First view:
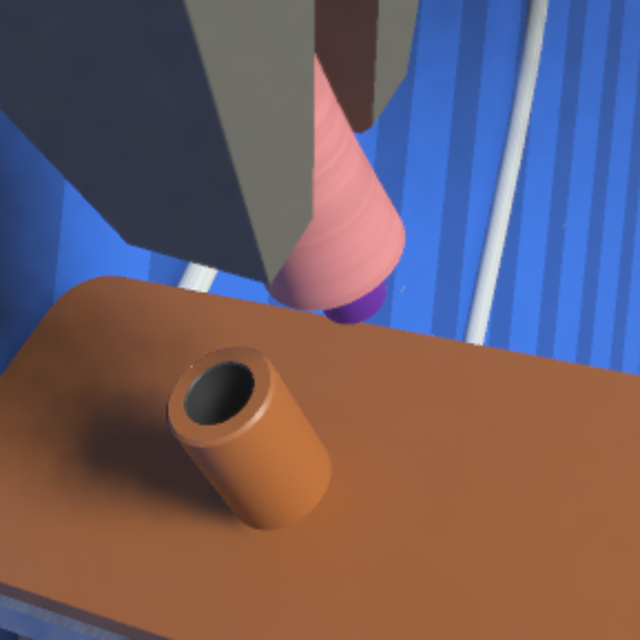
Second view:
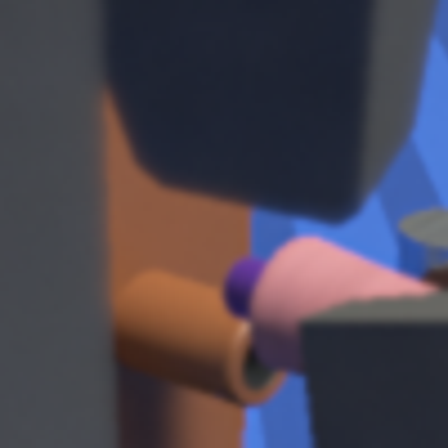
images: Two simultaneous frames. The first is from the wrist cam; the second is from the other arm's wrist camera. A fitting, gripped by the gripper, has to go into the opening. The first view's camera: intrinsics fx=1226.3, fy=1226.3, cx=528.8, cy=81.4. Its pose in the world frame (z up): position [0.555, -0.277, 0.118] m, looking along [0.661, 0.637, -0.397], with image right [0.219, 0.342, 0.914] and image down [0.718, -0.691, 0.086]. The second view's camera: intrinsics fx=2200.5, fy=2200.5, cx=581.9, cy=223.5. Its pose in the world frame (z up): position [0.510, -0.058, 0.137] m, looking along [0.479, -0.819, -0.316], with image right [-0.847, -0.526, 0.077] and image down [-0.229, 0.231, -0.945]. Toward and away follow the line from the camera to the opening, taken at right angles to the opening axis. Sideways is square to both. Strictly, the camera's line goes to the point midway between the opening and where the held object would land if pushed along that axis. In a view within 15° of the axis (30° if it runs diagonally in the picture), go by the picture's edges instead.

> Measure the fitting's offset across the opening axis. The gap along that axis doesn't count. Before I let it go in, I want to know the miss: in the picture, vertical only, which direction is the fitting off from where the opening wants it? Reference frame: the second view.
Up

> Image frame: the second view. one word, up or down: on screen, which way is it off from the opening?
up

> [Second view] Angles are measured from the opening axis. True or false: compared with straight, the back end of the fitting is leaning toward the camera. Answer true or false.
true

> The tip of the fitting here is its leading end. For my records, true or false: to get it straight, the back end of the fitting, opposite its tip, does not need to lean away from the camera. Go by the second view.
False

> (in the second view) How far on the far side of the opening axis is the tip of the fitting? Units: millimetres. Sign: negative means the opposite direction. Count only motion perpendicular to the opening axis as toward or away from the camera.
-14.6

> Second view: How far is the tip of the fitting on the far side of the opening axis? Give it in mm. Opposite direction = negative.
-14.6

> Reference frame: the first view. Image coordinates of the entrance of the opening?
(219, 392)

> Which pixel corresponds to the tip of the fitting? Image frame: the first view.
(355, 299)

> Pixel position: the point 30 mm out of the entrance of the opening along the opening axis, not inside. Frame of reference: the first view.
(78, 191)

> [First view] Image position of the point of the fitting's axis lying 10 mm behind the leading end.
(323, 230)

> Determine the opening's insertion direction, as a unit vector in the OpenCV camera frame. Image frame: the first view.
[0.22, 0.72, 0.66]

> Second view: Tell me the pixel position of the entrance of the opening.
(263, 358)

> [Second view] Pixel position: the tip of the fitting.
(243, 286)

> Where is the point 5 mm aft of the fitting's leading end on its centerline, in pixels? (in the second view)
(280, 299)

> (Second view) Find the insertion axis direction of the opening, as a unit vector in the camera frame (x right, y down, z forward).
[-0.85, -0.23, 0.48]

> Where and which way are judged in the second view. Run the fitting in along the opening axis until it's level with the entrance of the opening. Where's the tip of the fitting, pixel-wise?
(204, 274)

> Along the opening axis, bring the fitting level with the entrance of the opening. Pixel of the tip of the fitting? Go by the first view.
(371, 330)

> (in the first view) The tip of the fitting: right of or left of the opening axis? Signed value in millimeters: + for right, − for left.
15.5

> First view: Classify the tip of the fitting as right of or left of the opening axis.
right
